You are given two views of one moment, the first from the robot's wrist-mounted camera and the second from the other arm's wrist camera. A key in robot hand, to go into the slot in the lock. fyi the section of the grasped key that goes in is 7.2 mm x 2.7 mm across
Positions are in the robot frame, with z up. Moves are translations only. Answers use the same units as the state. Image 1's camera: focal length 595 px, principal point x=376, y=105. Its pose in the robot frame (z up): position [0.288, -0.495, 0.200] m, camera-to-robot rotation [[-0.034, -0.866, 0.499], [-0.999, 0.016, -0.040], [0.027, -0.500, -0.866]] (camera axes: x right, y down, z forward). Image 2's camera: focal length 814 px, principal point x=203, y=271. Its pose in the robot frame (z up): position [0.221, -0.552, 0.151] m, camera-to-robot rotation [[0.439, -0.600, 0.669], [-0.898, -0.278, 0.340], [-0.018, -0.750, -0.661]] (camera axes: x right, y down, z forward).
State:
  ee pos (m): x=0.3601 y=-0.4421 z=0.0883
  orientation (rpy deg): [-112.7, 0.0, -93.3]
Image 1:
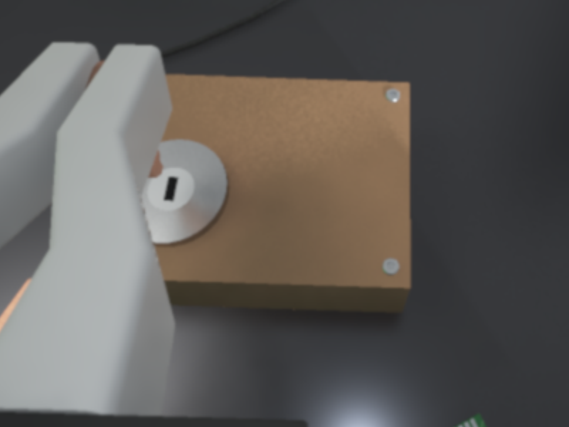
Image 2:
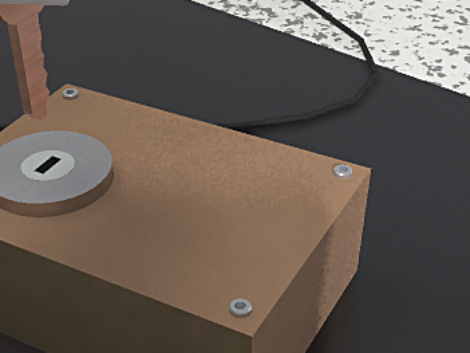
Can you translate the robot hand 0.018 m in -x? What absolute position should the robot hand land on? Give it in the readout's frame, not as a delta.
x=0.3421 y=-0.4421 z=0.0883
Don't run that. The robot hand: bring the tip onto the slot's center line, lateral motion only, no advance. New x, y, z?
x=0.3601 y=-0.4421 z=0.0883
